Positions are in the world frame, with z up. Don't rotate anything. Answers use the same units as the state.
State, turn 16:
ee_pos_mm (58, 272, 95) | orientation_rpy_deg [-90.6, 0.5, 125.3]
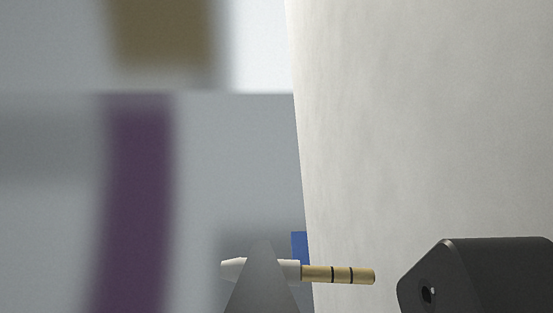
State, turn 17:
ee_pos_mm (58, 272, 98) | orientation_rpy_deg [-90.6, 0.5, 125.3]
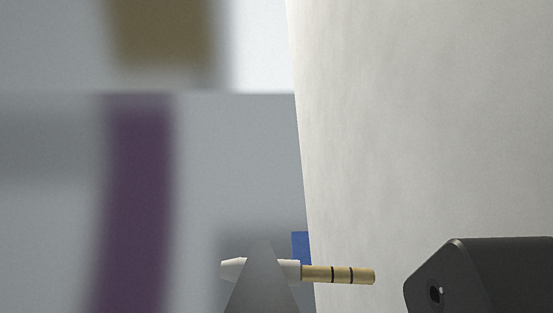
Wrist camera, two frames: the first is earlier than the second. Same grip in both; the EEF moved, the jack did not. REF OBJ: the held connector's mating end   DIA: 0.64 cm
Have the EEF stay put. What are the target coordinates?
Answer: (58, 272, 98)

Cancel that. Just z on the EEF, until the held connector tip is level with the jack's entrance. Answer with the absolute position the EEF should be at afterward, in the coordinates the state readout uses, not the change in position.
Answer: (58, 272, 80)
